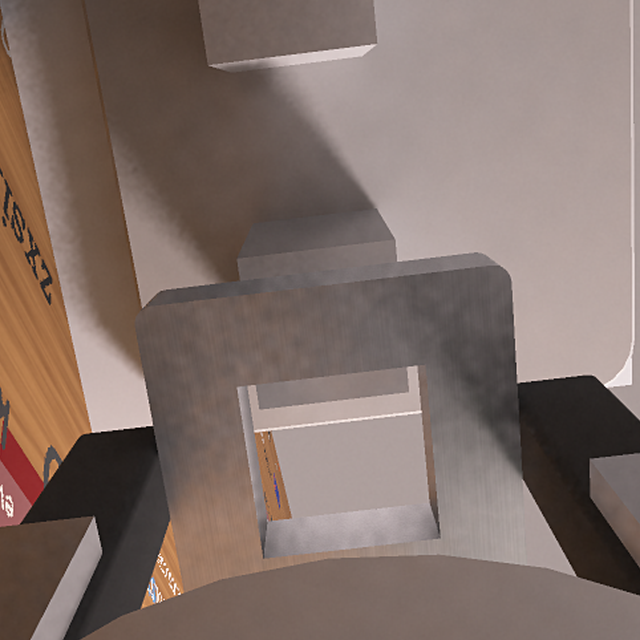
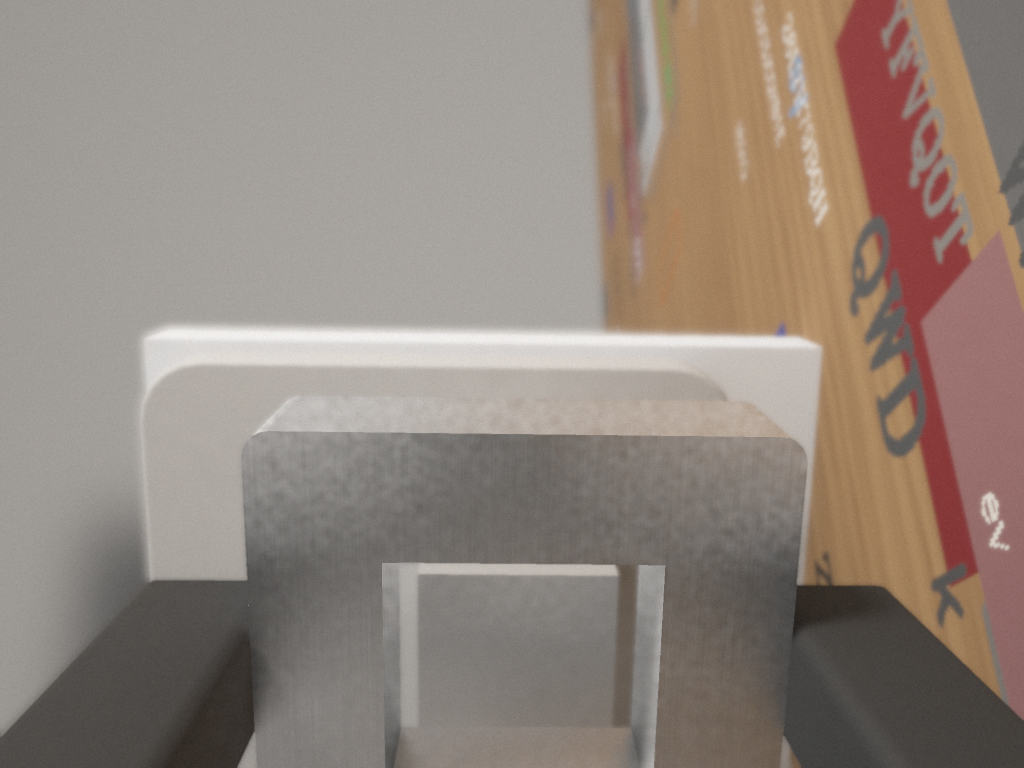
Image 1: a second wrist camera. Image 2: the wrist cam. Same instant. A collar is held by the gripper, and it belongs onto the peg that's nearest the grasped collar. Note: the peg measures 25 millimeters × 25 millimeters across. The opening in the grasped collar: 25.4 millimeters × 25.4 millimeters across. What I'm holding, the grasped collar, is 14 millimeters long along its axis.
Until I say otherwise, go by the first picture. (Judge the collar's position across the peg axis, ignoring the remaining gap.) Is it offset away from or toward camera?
Away
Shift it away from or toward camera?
Toward
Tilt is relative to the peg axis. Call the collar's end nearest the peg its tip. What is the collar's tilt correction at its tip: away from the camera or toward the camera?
The tip needs 2° toward the camera.
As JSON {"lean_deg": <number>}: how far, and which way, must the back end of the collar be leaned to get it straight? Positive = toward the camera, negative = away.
{"lean_deg": -2}
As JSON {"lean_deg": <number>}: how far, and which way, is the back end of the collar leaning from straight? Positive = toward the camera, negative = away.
{"lean_deg": 2}
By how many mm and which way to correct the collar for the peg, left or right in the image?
0.9 mm left
